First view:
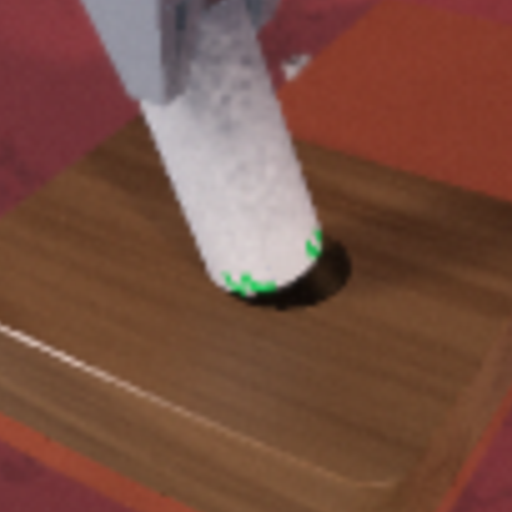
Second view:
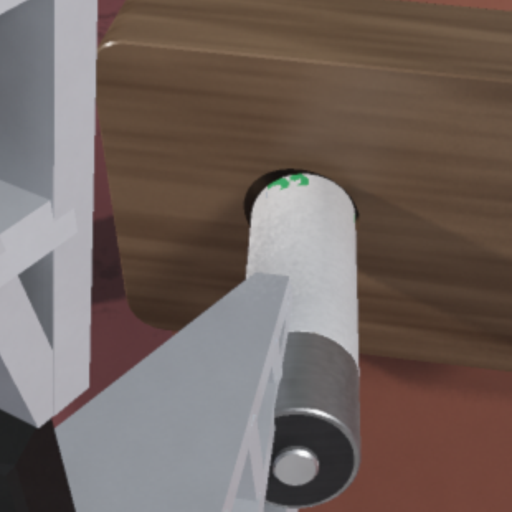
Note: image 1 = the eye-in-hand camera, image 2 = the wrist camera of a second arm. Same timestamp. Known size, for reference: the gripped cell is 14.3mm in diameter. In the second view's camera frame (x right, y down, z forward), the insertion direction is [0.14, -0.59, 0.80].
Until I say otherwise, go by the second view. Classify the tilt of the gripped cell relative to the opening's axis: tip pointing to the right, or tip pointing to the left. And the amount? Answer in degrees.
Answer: Left, 9°
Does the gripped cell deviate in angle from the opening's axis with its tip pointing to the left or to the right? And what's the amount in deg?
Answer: Left, 9°
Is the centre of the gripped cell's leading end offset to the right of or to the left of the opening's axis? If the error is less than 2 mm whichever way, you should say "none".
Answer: none
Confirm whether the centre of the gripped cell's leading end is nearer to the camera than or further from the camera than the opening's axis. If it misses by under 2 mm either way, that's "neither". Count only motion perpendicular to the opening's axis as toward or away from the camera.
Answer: Nearer
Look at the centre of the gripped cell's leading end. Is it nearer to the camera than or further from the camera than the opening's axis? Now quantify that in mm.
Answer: Nearer, 2.5 mm
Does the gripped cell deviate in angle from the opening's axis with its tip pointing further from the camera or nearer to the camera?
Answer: Further
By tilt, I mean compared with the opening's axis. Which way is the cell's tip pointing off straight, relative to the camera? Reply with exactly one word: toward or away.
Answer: away
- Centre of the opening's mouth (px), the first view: (283, 266)
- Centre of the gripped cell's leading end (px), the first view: (265, 254)
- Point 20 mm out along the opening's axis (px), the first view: (281, 127)
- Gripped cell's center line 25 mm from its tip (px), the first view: (202, 82)
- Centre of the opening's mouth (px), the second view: (301, 215)
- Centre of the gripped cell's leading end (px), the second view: (303, 217)
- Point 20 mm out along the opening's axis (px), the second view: (267, 314)
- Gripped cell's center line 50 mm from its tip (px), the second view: (295, 461)
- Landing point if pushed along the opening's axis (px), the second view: (308, 203)
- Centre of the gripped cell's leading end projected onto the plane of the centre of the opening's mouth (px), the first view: (266, 273)
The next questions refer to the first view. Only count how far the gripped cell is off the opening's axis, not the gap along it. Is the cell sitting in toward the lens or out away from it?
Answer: in
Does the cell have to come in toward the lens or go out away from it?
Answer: out
